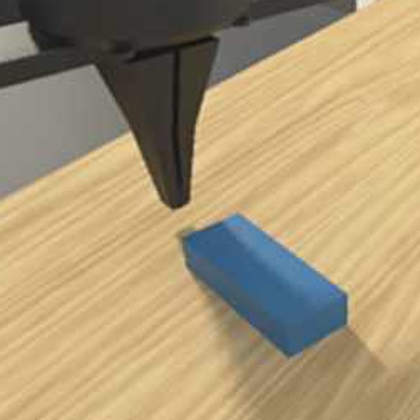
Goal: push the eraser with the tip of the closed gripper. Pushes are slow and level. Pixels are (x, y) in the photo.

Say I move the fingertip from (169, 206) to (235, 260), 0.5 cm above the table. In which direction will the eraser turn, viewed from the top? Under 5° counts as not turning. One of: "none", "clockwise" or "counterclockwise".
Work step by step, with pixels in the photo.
In the photo, it goes mostly right.
The center of mass is at (261, 279).
The push's line passes through the center of mass.
Pushing right, through the center of mass, slides it with almost no turn.
Answer: none
